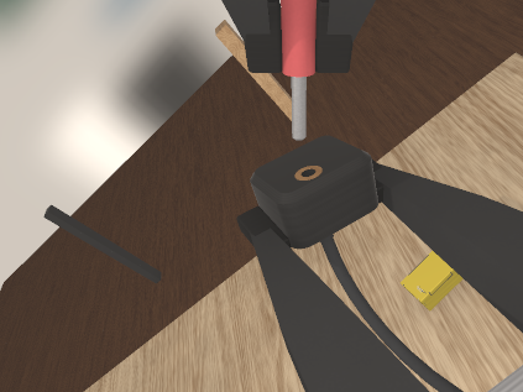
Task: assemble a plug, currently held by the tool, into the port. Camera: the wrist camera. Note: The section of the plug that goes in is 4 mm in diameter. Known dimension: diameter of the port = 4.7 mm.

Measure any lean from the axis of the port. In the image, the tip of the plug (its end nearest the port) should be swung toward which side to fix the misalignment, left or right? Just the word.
right

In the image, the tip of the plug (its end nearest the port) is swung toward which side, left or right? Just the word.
left
